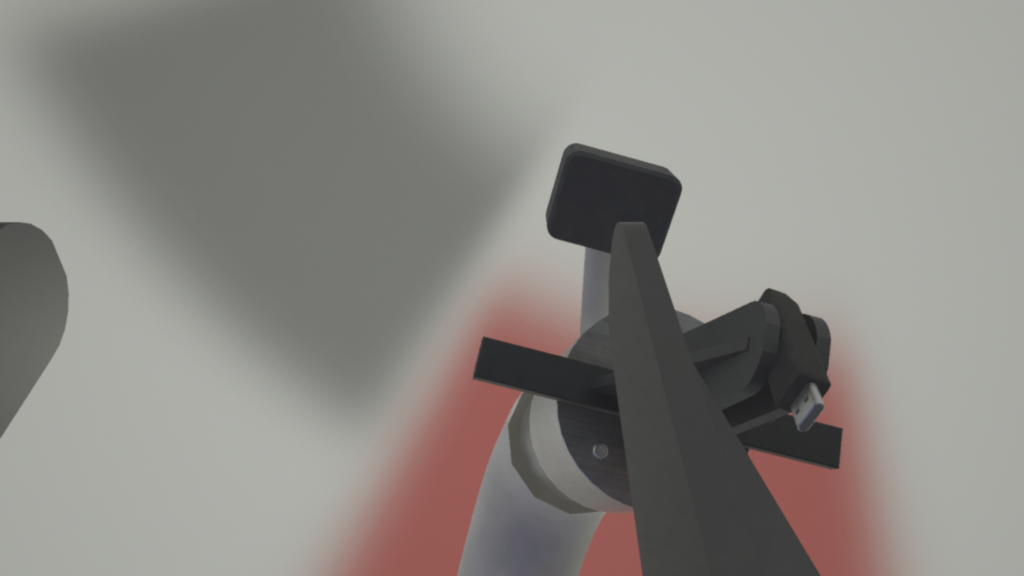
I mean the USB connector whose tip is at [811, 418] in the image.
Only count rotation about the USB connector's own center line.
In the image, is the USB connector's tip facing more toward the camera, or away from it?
Toward
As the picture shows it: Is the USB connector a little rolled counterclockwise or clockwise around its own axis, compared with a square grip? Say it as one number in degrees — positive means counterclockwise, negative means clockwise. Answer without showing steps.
-5
